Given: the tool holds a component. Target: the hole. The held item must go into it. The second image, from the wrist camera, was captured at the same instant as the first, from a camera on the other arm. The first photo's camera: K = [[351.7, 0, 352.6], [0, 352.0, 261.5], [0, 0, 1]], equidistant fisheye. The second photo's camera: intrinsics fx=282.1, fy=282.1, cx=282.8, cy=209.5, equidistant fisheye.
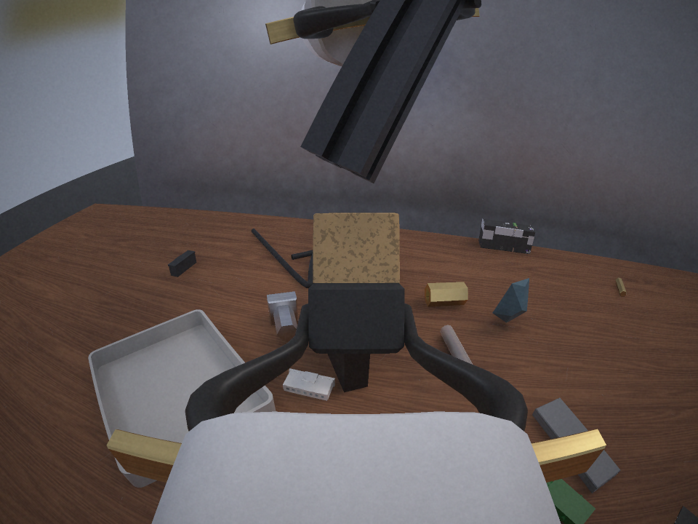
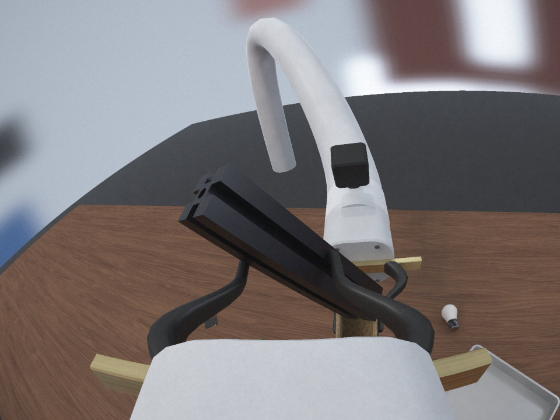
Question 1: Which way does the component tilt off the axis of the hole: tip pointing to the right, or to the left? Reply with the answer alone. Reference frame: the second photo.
Right
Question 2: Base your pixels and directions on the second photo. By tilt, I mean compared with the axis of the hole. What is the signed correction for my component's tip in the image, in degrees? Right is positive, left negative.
-25.4°
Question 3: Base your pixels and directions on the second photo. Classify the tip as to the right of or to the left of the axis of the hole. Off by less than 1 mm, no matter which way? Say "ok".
Right
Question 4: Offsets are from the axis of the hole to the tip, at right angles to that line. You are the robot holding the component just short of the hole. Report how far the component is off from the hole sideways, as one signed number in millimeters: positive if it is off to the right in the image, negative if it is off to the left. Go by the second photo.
+6 mm
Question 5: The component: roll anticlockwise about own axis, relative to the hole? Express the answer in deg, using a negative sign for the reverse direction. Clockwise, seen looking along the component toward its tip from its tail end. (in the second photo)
-12.4
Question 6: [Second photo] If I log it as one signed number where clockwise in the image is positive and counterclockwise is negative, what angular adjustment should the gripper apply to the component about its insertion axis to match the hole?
-12.4°
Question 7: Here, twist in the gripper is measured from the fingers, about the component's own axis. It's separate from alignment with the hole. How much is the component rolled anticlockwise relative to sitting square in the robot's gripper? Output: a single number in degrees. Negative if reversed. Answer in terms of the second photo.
-24.2
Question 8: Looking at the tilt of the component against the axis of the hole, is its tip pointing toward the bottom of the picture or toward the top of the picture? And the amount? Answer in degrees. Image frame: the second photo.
12.9° down
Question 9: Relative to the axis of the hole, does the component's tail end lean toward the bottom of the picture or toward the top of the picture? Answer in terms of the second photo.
Up
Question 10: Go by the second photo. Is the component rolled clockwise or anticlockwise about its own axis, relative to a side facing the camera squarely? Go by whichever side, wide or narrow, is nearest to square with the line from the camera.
Anticlockwise
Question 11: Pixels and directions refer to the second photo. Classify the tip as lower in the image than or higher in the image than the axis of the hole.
Higher
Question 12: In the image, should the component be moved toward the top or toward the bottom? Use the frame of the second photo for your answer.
Bottom
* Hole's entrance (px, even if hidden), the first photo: (356, 218)
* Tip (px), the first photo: (339, 165)
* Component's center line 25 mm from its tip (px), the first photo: (374, 96)
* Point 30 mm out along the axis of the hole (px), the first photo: (355, 135)
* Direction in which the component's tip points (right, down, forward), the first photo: [-0.44, 0.88, 0.18]
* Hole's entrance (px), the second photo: (356, 325)
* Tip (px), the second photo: (364, 303)
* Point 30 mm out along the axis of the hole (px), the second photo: (354, 322)
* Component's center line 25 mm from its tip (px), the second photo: (342, 289)
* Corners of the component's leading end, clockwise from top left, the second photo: (354, 287), (383, 287), (375, 321), (346, 318)
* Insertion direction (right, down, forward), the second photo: [0.28, 0.44, 0.85]
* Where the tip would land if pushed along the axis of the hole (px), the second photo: (364, 306)
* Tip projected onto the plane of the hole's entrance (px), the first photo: (339, 213)
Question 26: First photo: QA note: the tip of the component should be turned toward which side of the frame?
Right
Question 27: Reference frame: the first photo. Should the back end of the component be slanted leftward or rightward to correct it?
It should be slanted leftward.
